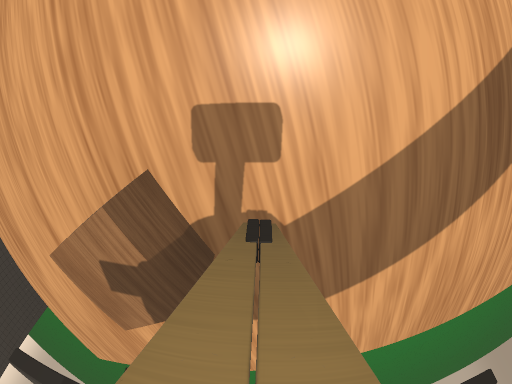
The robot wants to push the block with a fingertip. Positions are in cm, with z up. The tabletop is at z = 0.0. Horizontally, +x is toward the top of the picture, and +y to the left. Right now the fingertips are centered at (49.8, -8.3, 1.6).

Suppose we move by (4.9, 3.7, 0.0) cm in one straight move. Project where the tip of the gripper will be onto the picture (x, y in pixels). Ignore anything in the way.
(176, 130)

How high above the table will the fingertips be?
1.6 cm

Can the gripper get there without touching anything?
Yes

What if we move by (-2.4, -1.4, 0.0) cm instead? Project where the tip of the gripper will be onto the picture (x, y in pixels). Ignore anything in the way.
(284, 266)
